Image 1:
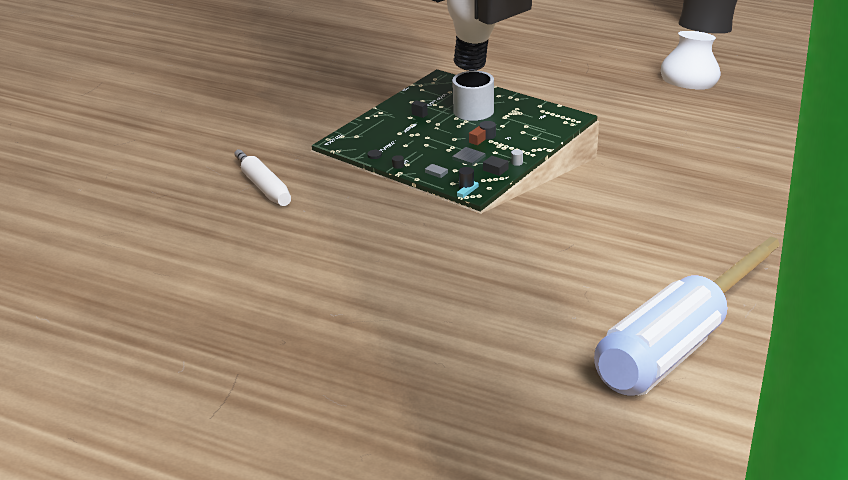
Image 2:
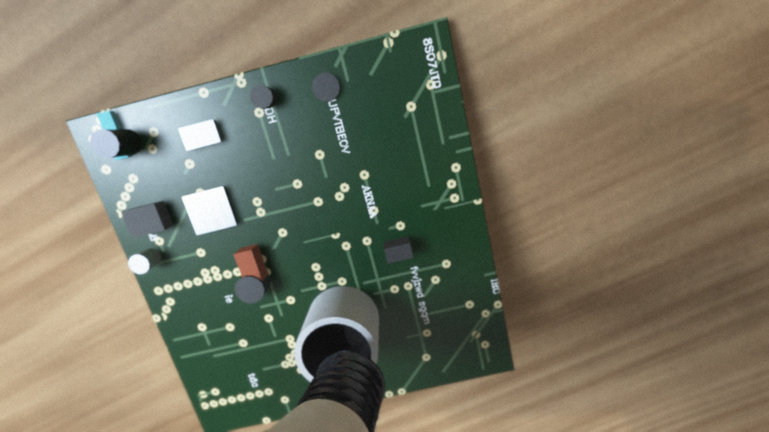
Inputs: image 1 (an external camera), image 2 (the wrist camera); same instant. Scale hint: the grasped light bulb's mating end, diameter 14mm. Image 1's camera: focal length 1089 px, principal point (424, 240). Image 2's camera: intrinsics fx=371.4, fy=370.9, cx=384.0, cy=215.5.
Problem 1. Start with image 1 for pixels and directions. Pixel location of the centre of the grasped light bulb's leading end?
(469, 62)

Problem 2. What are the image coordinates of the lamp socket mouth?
(473, 79)

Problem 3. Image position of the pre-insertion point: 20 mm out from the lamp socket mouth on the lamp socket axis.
(472, 35)

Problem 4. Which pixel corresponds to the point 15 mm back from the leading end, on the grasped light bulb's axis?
(473, 32)

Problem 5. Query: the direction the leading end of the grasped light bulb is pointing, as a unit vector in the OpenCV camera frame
[-0.07, 0.73, 0.68]

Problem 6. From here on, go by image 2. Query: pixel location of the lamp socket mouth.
(336, 354)

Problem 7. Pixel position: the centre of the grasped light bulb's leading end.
(351, 380)

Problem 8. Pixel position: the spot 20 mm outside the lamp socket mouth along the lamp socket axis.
(320, 430)

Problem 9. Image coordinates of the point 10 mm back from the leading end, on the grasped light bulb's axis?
(335, 418)

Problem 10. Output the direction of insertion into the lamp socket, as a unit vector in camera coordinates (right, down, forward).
[0.00, -0.24, 0.97]

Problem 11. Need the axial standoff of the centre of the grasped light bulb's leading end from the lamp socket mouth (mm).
6.2 mm

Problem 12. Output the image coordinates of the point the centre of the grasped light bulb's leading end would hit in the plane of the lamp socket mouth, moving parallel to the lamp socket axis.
(354, 360)

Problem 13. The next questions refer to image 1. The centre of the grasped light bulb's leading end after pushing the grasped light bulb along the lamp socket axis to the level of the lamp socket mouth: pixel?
(469, 75)

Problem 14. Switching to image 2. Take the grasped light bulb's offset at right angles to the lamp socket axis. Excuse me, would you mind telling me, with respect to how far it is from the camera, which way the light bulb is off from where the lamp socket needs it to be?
Too far from the camera

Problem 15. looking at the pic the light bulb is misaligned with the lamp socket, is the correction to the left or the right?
to the left

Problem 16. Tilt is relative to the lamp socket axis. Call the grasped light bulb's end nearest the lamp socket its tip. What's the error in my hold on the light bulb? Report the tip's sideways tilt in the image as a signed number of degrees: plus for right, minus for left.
11°

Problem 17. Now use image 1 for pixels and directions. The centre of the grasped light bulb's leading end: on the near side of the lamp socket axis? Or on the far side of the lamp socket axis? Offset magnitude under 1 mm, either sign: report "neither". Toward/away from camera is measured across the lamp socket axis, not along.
Far side

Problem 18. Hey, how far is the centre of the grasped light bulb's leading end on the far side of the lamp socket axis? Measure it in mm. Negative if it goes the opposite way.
3.8

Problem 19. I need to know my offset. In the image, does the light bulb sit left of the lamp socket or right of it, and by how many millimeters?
Left of it, 1.4 mm
